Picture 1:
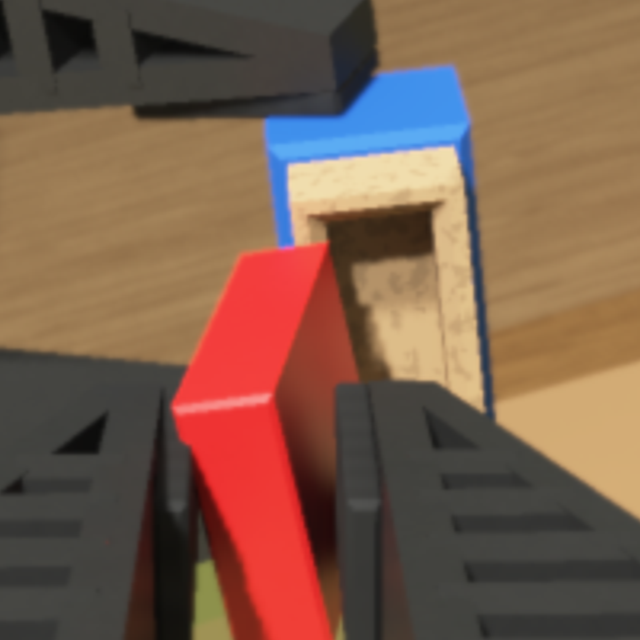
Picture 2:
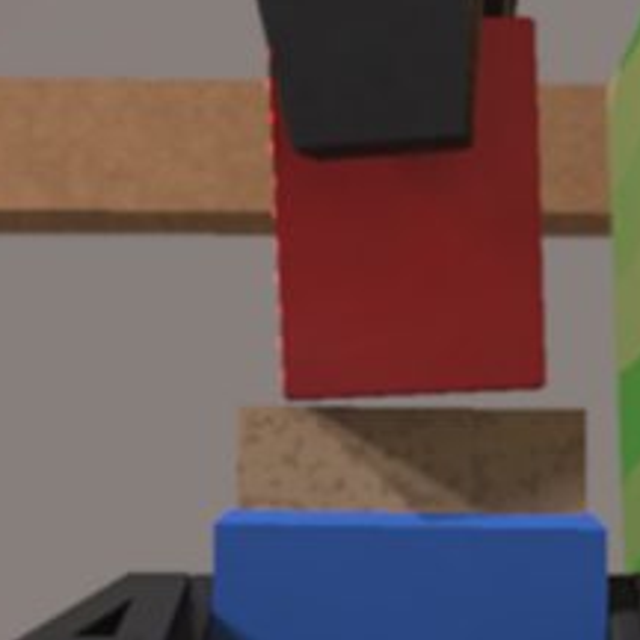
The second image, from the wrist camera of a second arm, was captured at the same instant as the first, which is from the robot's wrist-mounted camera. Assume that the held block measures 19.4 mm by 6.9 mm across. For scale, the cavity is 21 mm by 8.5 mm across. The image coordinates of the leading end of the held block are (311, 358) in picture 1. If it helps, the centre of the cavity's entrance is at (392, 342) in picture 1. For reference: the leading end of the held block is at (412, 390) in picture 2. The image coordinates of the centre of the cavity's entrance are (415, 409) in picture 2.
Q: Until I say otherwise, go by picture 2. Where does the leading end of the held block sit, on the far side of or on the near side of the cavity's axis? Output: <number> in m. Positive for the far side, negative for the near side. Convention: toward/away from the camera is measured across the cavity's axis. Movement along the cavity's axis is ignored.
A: -0.0065
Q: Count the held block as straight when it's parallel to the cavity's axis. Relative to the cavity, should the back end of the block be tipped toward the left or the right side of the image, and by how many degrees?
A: Toward the right side, 3 degrees
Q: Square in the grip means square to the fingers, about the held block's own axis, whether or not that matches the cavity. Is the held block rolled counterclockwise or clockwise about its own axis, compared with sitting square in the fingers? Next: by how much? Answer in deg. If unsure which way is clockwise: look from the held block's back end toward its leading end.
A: 12° counterclockwise
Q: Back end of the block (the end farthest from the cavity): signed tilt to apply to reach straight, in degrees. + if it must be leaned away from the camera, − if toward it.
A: 10°
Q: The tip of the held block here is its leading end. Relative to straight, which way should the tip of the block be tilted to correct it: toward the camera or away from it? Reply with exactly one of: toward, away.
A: toward
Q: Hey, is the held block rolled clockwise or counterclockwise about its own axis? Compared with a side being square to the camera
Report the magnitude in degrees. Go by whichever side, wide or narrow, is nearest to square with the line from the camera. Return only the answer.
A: 4° counterclockwise
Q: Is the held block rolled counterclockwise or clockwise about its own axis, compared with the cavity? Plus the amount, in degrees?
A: 6° counterclockwise
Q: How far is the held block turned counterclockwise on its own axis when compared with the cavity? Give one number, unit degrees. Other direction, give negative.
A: 6
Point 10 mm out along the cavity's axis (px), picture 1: (401, 402)
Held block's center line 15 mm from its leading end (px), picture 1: (282, 446)
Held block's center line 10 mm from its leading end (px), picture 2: (407, 258)
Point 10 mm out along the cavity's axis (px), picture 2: (417, 282)
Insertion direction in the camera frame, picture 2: [-0.01, 1.00, -0.06]
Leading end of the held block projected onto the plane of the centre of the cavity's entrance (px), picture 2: (412, 407)
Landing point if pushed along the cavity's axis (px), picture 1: (311, 351)
